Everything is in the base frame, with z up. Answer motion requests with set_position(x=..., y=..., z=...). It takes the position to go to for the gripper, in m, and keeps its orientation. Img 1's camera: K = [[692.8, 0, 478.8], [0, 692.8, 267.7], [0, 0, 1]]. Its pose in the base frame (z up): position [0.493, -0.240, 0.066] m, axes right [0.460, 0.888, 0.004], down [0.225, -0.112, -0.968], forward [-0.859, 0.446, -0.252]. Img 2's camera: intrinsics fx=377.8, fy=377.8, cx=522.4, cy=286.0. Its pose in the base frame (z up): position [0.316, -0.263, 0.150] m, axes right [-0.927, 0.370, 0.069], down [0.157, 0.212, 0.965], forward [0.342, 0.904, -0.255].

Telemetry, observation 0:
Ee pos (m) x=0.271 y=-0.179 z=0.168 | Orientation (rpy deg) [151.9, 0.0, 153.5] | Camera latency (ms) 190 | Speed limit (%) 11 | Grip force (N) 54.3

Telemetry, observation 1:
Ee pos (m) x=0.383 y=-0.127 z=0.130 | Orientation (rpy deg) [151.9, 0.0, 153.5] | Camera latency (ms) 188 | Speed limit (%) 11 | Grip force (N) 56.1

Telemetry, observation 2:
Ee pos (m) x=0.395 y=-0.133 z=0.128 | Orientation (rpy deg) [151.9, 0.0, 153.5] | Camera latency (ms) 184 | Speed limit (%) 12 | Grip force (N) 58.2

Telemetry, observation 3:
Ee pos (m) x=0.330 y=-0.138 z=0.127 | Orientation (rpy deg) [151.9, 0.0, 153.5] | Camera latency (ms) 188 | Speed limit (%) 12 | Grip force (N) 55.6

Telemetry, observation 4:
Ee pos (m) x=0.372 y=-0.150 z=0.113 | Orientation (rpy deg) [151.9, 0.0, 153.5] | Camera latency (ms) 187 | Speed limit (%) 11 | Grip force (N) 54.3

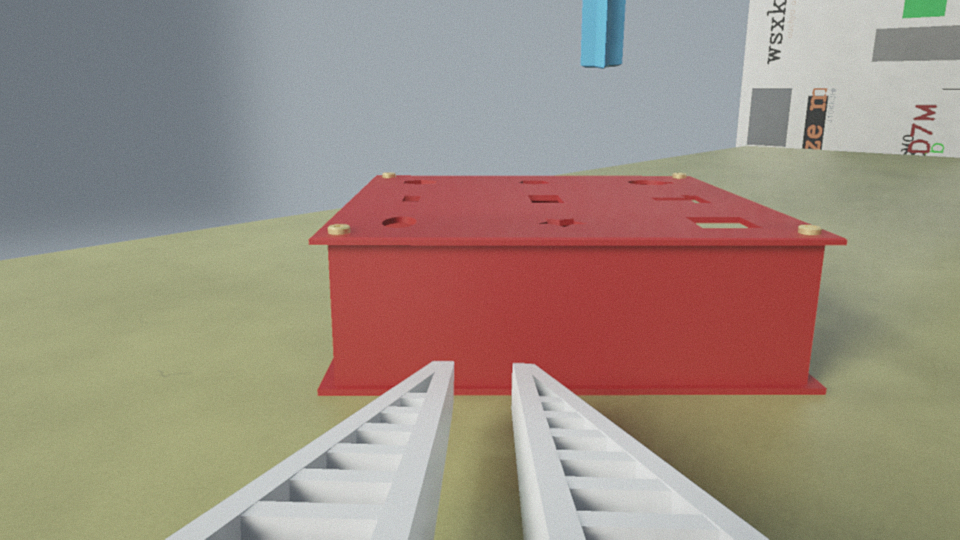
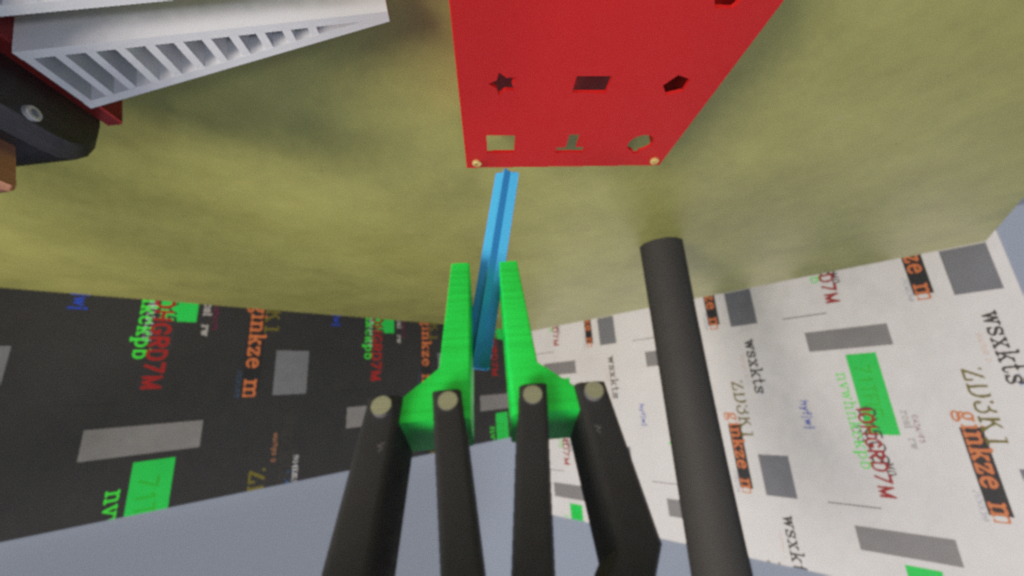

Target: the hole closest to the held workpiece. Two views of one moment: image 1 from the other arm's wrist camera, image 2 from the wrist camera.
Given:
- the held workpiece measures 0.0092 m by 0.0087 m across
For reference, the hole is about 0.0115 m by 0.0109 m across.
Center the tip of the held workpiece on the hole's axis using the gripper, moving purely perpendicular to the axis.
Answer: set_position(x=0.369, y=-0.157, z=0.113)

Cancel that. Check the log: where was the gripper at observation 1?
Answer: x=0.383 y=-0.127 z=0.130

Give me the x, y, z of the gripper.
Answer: x=0.372 y=-0.150 z=0.113
